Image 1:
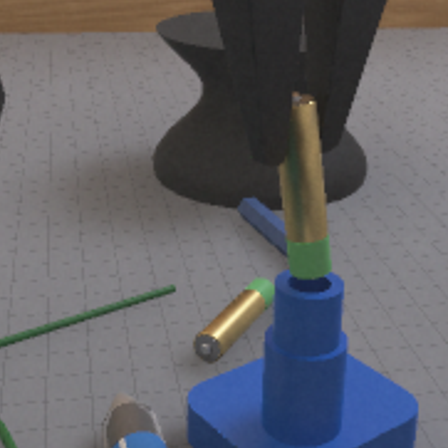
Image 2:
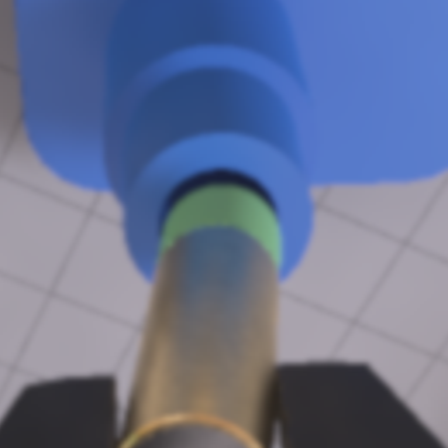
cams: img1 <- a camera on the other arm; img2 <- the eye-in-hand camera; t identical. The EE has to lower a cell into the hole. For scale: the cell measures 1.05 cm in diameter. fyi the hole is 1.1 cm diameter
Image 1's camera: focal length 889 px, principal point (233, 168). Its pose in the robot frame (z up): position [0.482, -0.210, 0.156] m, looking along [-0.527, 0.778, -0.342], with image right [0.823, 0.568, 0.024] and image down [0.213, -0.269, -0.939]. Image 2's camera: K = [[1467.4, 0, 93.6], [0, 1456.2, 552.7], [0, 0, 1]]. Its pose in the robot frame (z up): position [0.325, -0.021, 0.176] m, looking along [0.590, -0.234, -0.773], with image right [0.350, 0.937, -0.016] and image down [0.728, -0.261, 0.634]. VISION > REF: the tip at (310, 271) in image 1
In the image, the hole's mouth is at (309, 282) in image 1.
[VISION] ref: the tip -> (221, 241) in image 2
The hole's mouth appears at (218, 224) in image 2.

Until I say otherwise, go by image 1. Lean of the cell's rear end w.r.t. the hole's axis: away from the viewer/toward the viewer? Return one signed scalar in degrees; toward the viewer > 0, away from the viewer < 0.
-1
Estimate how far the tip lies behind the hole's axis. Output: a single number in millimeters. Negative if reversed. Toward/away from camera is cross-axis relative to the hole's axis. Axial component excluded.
0.1
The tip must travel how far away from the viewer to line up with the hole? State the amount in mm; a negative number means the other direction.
-0.1
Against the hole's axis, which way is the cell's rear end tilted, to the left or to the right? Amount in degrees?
8 degrees left
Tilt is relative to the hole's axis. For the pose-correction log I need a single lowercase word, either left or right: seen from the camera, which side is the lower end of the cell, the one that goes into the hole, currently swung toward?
right
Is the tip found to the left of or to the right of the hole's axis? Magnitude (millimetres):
0.2 mm right
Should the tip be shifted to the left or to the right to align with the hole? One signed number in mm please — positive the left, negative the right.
0.2
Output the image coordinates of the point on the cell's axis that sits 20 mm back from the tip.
(303, 196)
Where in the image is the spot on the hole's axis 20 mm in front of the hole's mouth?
(313, 208)
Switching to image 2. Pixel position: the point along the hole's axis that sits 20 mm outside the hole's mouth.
(230, 337)
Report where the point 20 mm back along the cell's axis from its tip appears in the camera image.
(210, 334)
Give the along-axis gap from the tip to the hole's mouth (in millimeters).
3.2
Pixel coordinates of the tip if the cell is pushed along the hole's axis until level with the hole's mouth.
(219, 224)
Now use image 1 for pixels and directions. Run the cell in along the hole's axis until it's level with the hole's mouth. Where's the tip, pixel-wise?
(310, 282)
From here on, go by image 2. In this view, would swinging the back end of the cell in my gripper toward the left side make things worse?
Yes
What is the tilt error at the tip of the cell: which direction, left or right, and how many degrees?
Right, 5°
